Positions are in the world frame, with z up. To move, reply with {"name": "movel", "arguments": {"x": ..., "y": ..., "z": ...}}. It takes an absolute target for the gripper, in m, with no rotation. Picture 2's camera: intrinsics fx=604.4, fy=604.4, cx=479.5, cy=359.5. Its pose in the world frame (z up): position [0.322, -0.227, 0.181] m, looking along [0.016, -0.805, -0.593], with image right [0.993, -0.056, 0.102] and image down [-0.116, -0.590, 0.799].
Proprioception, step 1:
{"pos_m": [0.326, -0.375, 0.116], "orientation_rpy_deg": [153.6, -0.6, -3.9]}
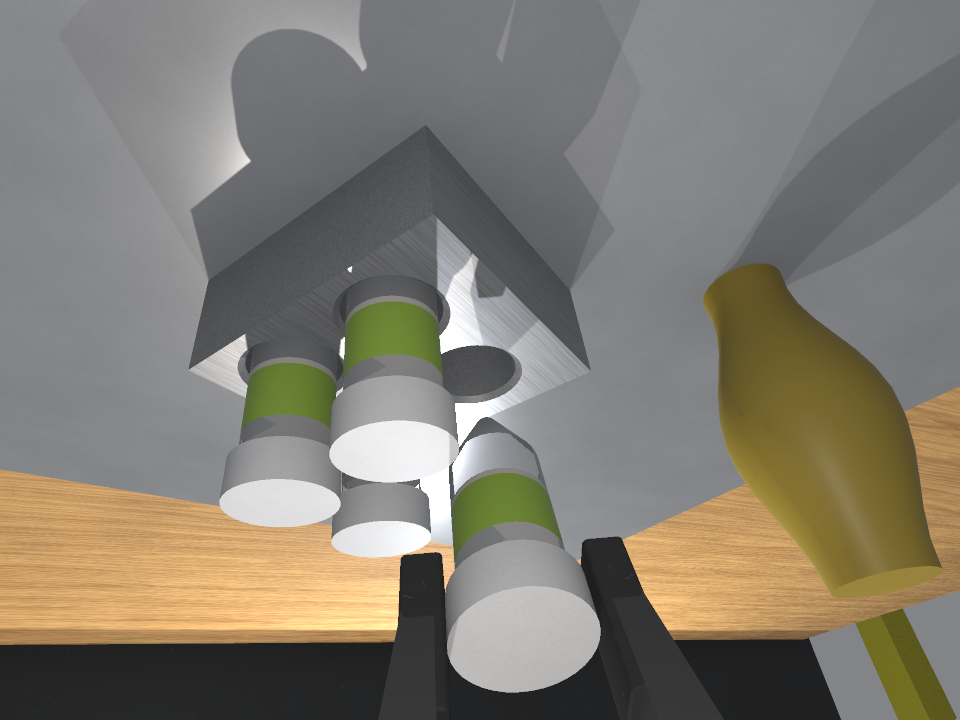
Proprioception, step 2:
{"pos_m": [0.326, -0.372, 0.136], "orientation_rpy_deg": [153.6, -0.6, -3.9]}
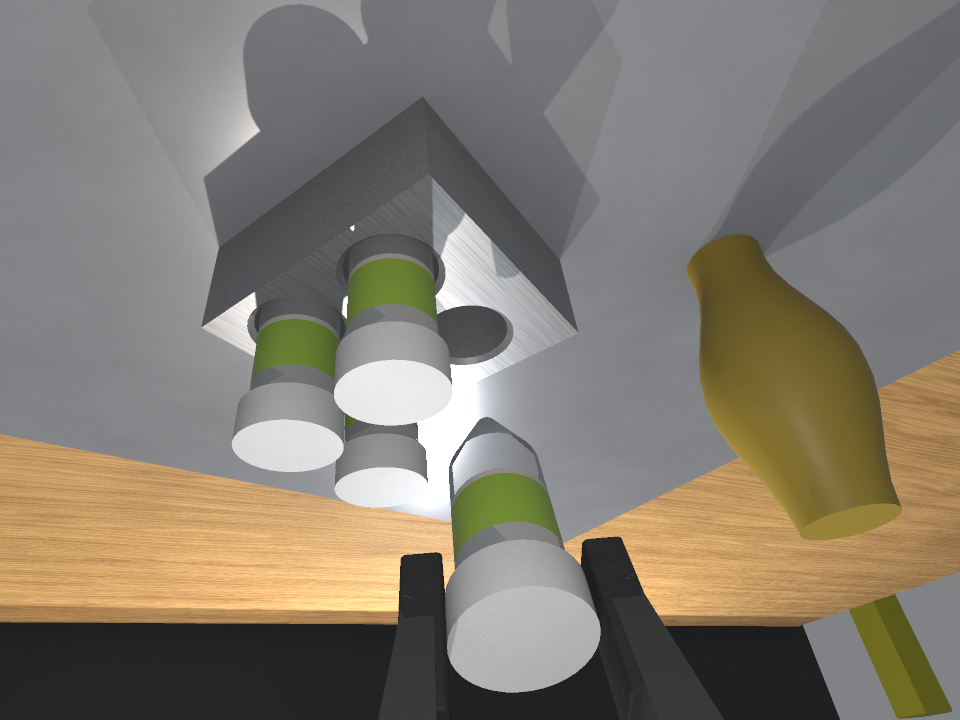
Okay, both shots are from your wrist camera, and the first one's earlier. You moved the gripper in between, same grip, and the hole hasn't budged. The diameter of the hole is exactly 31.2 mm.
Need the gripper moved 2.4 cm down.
{"name": "movel", "arguments": {"x": 0.326, "y": -0.372, "z": 0.112}}
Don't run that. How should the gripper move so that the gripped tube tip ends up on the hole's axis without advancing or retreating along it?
{"name": "movel", "arguments": {"x": 0.323, "y": -0.372, "z": 0.136}}
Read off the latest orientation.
[153.6, -0.6, -3.9]
